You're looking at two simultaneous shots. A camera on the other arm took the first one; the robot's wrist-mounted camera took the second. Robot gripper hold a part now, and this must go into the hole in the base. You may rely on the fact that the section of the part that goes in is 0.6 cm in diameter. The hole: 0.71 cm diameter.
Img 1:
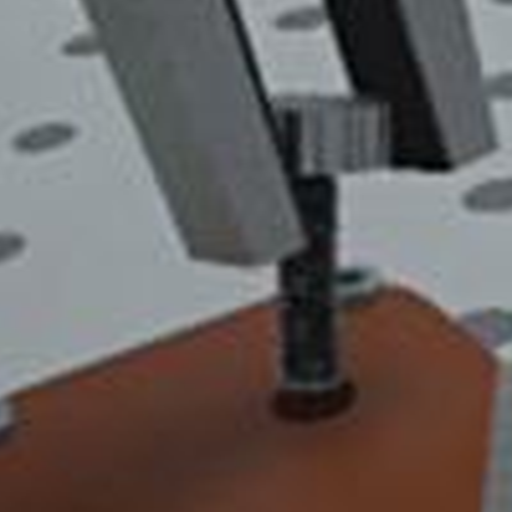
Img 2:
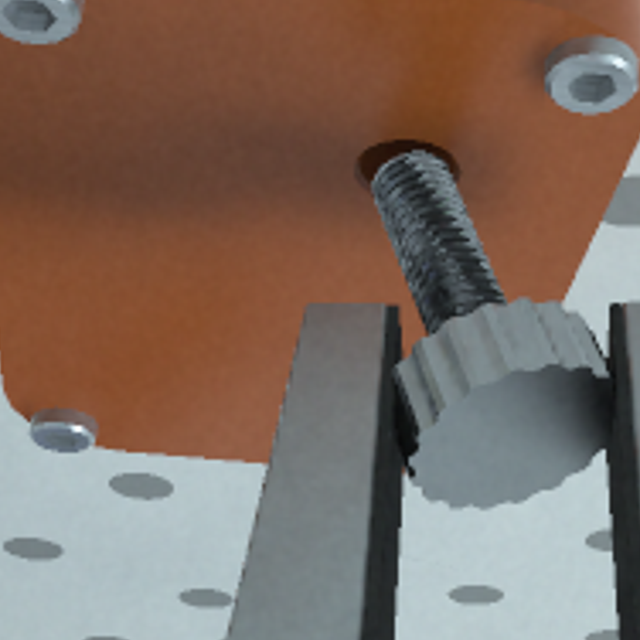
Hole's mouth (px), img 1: [313, 398]
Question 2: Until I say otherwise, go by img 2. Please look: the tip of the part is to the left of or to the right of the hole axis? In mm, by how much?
0.1 mm right
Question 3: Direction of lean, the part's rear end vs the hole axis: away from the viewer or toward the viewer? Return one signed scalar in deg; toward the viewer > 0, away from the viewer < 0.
+11
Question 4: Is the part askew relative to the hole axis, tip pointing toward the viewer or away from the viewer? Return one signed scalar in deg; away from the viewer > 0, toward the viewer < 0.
+11
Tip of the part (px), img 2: [408, 178]
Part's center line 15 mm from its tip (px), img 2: [471, 327]
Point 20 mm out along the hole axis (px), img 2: [397, 413]
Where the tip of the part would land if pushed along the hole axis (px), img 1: [310, 394]
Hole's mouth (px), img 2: [407, 172]
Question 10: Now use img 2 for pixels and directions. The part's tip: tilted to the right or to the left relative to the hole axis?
Left
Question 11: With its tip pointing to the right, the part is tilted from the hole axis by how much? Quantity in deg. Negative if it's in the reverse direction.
-18
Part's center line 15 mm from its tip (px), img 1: [307, 212]
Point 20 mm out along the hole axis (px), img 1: [269, 193]
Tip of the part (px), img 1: [307, 383]
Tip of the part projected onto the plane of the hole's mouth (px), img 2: [409, 166]
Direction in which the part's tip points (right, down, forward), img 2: [-0.31, -0.68, 0.67]
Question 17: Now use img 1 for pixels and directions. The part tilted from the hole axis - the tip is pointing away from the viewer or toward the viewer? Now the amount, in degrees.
17° toward
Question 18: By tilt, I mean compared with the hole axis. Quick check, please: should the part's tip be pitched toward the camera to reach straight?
No
